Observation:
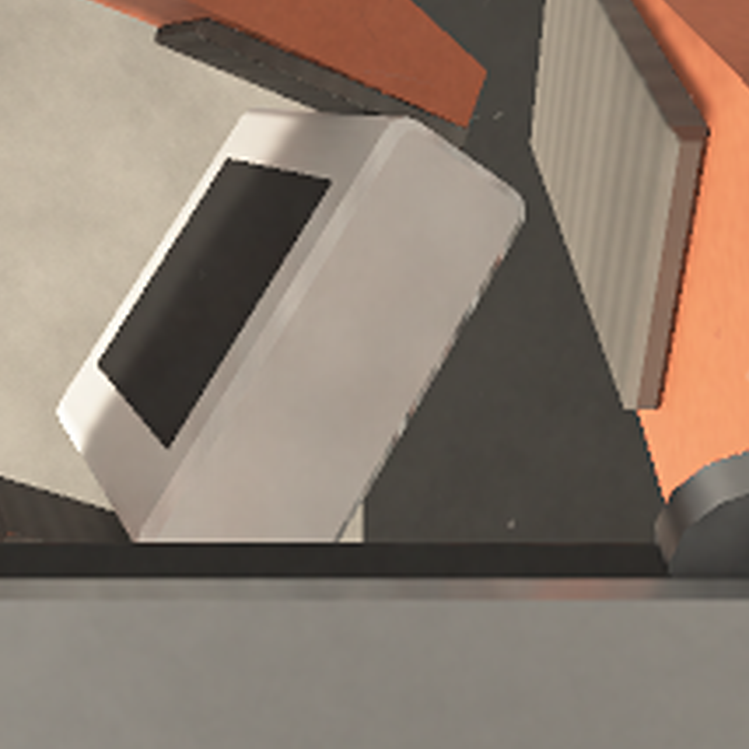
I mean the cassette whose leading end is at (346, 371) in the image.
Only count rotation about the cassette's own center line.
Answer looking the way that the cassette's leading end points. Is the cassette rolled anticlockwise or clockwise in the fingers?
Anticlockwise
